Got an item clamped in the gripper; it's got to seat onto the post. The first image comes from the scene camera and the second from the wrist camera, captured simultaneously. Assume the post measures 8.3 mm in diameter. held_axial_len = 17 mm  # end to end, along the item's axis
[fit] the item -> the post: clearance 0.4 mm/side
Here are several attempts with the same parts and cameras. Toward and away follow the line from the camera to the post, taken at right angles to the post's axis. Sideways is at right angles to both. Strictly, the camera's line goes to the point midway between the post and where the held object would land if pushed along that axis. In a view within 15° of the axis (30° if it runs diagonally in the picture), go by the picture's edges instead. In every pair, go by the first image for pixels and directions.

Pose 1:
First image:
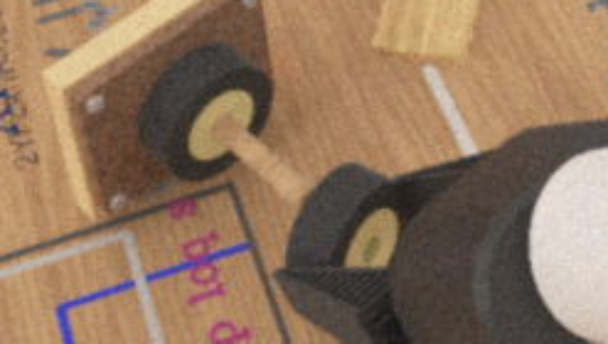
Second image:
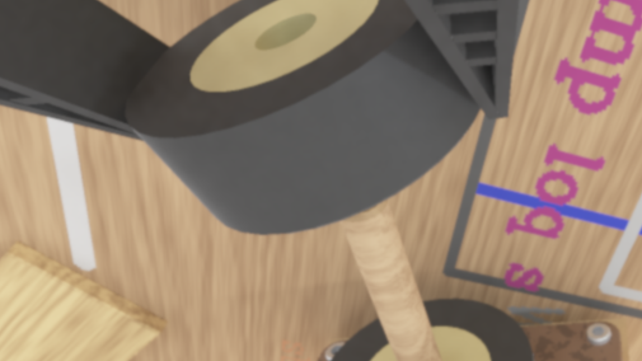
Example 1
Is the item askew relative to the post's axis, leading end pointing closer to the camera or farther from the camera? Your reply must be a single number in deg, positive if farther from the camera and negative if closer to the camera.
-0.1

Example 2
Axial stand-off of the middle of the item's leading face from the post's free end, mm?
13.7 mm

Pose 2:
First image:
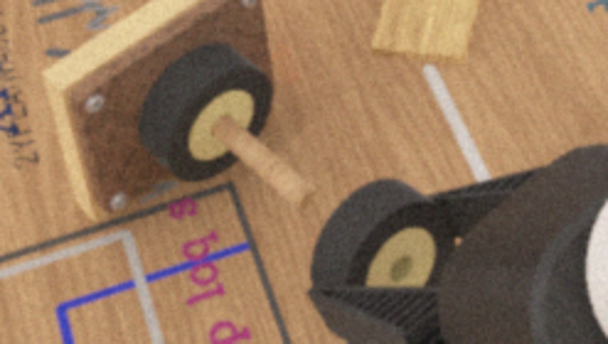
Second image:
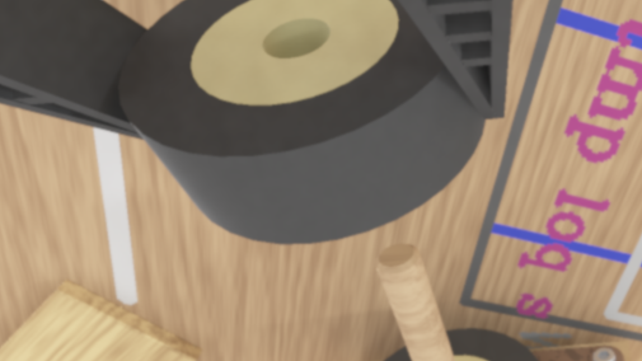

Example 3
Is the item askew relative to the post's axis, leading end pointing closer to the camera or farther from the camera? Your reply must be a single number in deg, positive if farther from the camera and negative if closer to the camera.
10.7

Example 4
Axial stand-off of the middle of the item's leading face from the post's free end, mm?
29.0 mm

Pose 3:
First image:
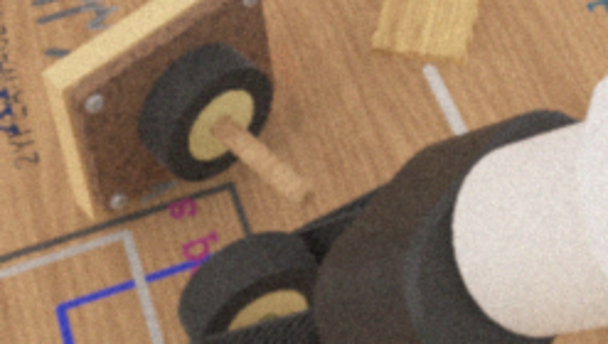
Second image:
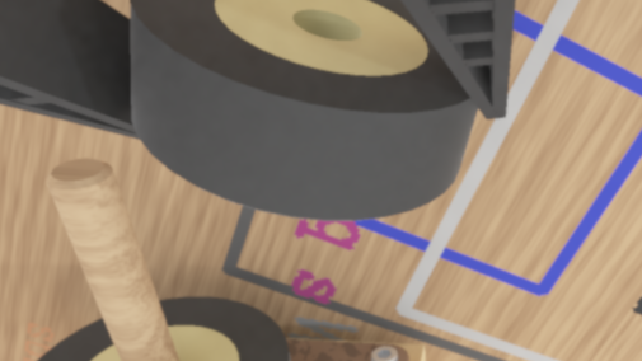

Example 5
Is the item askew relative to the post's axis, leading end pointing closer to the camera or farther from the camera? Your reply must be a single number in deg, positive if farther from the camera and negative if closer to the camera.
5.3

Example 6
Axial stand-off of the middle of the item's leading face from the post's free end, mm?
7.7 mm

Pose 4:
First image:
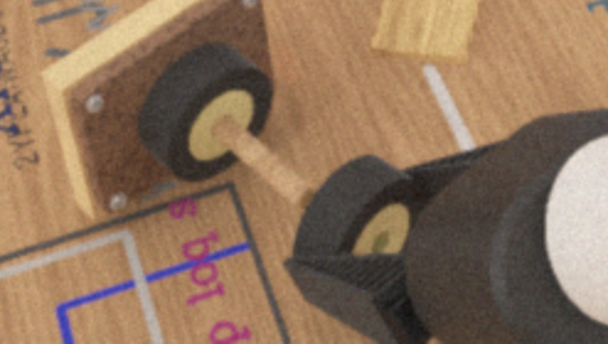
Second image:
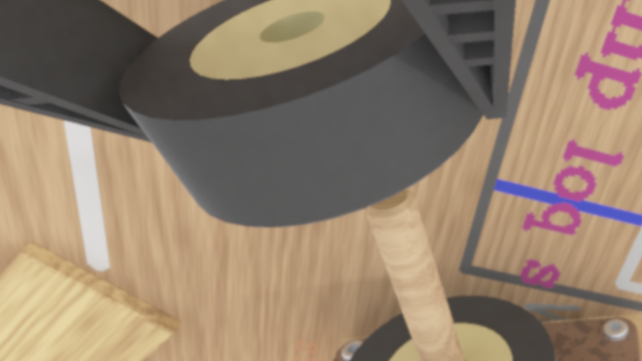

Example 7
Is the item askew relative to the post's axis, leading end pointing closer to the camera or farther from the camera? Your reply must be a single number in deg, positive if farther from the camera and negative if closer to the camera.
0.0

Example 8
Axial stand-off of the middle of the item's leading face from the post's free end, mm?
13.3 mm
